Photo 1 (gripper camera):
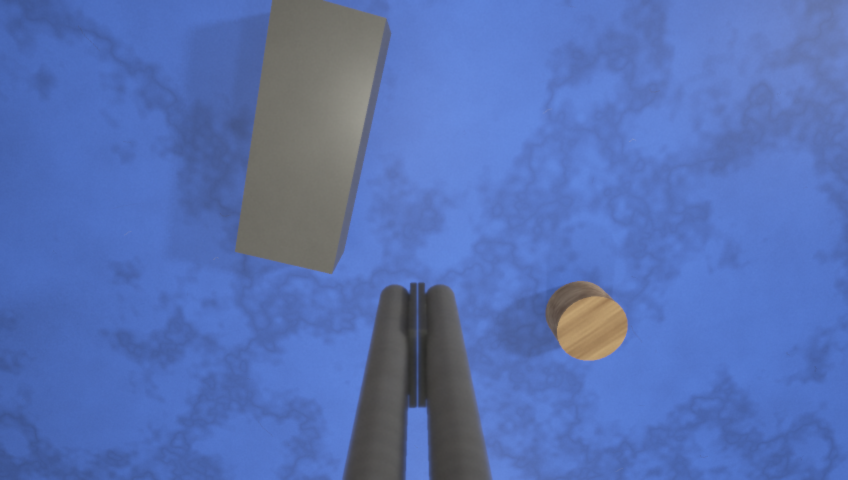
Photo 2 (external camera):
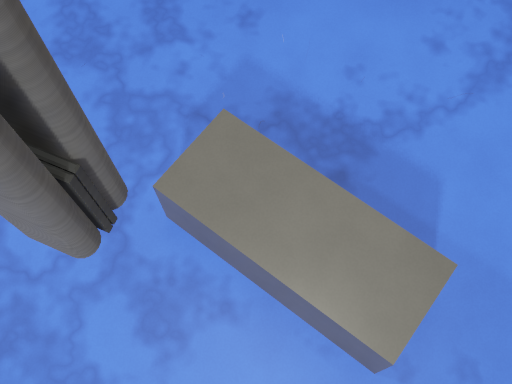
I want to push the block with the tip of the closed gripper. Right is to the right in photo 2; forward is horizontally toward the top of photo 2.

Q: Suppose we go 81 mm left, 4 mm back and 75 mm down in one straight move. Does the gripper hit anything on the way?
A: No.
